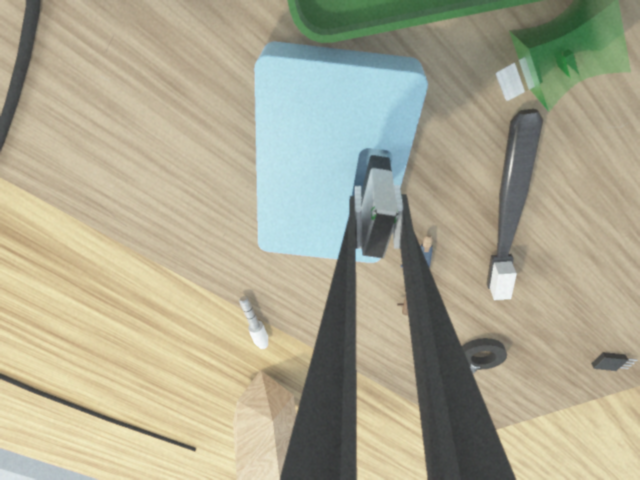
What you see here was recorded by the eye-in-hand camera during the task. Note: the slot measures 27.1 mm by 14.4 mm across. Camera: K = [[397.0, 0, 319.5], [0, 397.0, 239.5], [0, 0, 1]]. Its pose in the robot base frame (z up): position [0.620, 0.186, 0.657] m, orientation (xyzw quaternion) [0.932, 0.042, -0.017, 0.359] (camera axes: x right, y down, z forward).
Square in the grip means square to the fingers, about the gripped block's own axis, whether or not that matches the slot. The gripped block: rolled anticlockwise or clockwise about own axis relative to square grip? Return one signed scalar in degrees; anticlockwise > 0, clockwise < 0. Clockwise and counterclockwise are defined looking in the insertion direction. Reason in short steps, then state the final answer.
Across its tip, its midline runs from (366, 176) to (382, 178)
Square in the fingers, that would run from (366, 177) to (382, 176)
So it's rolled about 12° clockwise
=> -12
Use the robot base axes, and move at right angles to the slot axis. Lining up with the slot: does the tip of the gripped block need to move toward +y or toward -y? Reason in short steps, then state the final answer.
Move to the right ≈ -1.3 mm, along [0.98, 0.21, 0.00]
Move away from the viewer ≈ 1.5 mm, along [0.21, -0.98, 0.00]
y: -1.3 × 0.21 + 1.5 × -0.98 = -1.7 mm
=> -y
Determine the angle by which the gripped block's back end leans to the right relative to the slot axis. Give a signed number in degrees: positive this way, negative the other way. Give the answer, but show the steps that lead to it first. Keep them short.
Tip at (374, 177)
30 mm back along its center line: (377, 218)
If it were straight, that would be at (377, 221)
The difference has a component of 0.3 px to the right
At about 2.72 px/mm, that's 0.3 / 2.72 = 0.1 mm
Its back end leans asin(0.1 / 30) = 0° that way
=> 0
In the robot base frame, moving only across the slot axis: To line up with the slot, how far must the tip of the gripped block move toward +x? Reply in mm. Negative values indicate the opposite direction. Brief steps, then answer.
Move to the right ≈ -1.3 mm, along [0.98, 0.21, 0.00]
Move away from the viewer ≈ 1.5 mm, along [0.21, -0.98, 0.00]
x: -1.3 × 0.98 + 1.5 × 0.21 = -1.0 mm
=> -1.0
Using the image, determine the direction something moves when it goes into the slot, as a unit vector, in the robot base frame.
[0.00, 0.00, -1.00]
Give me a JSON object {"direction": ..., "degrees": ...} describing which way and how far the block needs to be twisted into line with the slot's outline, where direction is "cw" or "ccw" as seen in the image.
{"direction": "ccw", "degrees": 3}
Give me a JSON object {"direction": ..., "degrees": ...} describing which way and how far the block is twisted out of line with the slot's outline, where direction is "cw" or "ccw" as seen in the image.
{"direction": "cw", "degrees": 3}
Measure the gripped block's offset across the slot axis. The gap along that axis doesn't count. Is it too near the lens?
Yes
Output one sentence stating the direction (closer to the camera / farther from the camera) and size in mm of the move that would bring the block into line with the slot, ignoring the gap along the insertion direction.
Move it 1.5 mm farther from the camera.
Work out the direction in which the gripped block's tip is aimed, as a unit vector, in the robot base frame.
[0.01, -0.05, -1.00]
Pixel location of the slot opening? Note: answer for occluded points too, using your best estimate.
(371, 176)
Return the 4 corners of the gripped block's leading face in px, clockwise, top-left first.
(371, 155), (387, 158), (377, 197), (362, 195)
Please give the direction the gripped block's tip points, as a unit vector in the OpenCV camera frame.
[0.07, -0.63, 0.77]
